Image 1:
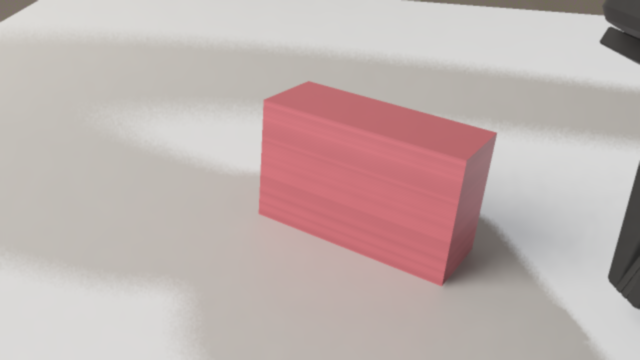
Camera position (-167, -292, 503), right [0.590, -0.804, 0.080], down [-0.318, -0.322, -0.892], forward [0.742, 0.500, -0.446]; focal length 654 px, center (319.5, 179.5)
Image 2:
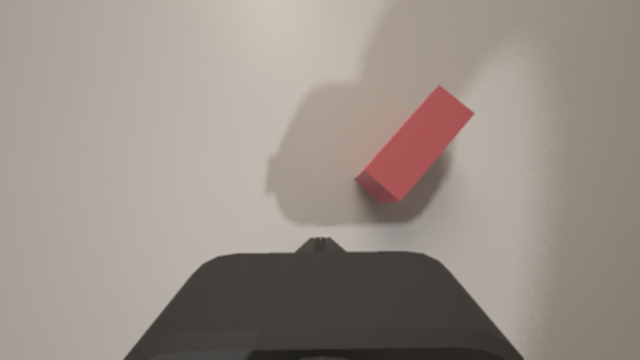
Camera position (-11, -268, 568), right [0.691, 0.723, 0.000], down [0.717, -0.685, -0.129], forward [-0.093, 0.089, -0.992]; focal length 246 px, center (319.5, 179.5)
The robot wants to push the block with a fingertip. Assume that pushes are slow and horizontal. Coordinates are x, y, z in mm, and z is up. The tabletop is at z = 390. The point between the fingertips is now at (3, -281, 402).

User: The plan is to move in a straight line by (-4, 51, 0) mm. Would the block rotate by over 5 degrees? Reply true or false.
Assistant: false

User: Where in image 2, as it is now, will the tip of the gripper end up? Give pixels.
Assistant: (370, 183)

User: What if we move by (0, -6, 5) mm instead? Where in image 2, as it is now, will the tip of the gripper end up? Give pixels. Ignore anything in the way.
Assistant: (313, 248)

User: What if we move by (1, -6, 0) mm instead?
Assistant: (315, 248)

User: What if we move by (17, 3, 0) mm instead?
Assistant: (342, 257)

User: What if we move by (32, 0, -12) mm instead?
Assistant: (352, 273)
